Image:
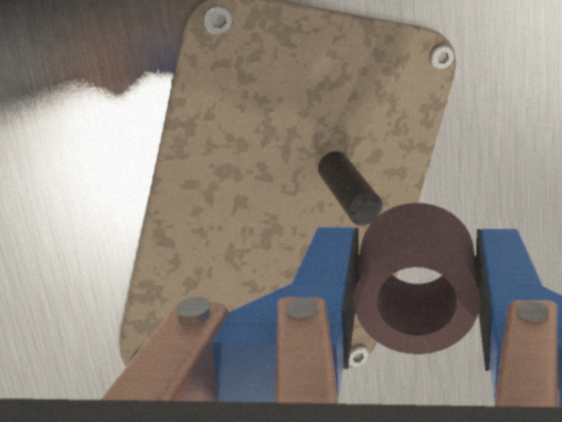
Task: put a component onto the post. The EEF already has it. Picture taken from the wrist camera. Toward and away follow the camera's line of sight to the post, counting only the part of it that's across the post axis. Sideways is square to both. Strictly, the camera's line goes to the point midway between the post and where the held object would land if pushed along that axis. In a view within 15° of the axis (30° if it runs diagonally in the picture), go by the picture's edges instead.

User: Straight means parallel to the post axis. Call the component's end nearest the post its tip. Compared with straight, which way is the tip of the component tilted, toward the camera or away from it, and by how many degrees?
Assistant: Away from the camera, 13.7°
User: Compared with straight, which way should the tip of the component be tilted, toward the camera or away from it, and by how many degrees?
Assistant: Toward the camera, 13.7°
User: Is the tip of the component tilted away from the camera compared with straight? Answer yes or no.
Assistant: yes
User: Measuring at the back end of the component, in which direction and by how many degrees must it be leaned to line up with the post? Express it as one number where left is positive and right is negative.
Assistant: -20.2°
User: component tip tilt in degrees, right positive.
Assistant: 20.2
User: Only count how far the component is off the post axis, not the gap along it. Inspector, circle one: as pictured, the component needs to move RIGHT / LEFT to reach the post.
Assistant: Left
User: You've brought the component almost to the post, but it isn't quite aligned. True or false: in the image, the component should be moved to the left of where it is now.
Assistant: True
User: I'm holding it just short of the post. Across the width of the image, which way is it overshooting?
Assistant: To the right.
